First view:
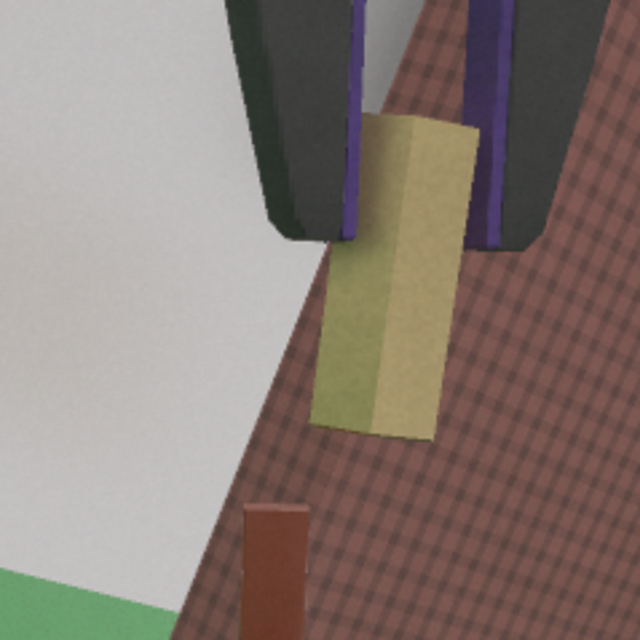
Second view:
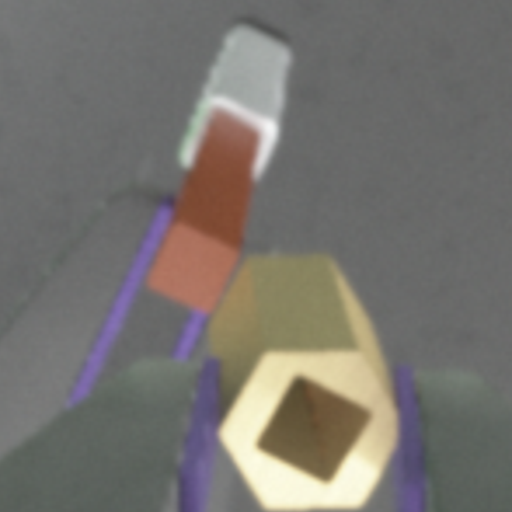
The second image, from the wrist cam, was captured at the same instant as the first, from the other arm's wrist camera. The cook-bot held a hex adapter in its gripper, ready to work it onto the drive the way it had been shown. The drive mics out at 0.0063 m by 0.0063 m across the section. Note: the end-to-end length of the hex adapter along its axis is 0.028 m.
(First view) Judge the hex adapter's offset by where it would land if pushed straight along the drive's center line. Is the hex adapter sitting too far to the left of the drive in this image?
No
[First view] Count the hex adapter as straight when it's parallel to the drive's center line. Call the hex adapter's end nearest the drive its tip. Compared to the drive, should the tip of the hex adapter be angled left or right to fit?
Right.
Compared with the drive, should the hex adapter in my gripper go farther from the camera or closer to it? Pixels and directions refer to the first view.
It should go closer to the camera.
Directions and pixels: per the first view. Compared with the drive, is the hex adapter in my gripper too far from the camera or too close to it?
It's too far from the camera.
